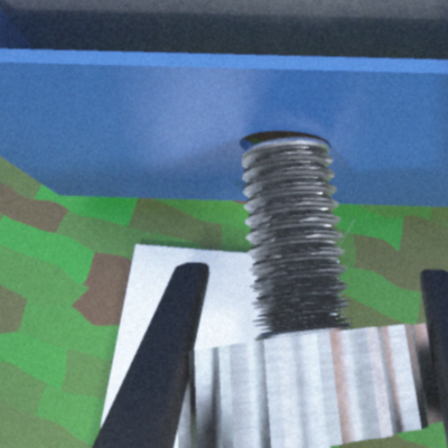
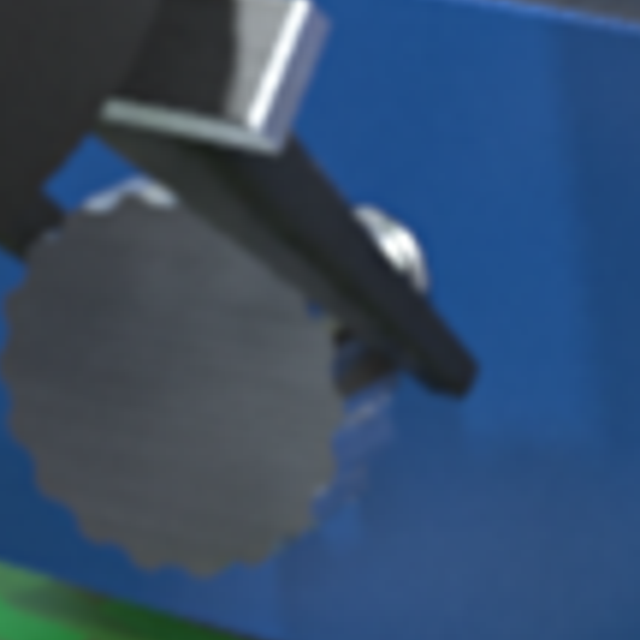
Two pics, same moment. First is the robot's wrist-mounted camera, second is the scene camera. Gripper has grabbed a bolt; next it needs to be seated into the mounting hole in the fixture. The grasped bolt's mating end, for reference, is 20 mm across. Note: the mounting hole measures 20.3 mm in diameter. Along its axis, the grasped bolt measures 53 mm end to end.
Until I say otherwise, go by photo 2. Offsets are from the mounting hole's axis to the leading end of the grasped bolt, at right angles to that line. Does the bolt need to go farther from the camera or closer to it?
Farther from the camera, by 0.6 mm.
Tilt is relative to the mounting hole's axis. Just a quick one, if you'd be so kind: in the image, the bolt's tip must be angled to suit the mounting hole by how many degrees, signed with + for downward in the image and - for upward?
+4°
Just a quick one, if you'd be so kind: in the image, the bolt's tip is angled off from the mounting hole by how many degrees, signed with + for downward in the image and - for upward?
-4°
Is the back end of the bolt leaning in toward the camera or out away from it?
toward
